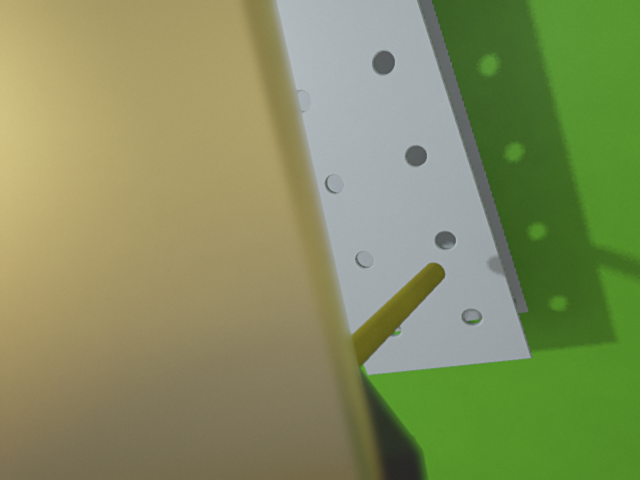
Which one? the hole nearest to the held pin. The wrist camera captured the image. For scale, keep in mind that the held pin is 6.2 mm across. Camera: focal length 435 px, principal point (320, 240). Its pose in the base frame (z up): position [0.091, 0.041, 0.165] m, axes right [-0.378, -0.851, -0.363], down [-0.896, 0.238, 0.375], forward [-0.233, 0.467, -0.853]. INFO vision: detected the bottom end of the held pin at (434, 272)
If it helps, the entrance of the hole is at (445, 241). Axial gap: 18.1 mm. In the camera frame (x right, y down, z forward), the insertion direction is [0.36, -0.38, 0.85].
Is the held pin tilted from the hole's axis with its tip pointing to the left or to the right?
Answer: right
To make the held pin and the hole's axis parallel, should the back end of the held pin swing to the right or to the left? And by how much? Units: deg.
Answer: right, 14°
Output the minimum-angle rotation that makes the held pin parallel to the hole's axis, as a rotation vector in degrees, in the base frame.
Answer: [14, -5, 0]
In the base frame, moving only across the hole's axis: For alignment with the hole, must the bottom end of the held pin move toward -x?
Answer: no
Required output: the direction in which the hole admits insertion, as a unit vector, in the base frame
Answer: [0.00, 0.00, -1.00]
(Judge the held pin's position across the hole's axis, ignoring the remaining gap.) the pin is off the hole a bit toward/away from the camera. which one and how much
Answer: away, 2.5 mm
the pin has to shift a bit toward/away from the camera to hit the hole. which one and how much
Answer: toward, 2.5 mm
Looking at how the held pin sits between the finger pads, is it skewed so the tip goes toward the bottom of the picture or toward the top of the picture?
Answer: down
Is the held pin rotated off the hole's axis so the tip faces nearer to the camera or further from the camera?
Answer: nearer
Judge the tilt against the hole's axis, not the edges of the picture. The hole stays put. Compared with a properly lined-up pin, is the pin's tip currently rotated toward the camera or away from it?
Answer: The tip is rotated 3° toward the camera.
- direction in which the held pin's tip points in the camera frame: [0.59, -0.34, 0.73]
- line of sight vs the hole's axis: 23°
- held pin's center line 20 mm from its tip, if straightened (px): (423, 307)
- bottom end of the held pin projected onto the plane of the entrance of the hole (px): (442, 247)
